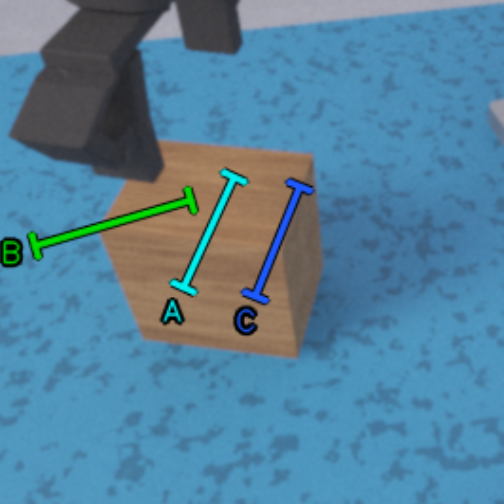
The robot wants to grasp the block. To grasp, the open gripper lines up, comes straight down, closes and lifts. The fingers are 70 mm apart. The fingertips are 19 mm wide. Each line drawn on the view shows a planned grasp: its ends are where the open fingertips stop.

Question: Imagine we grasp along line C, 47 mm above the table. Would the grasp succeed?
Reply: Yes
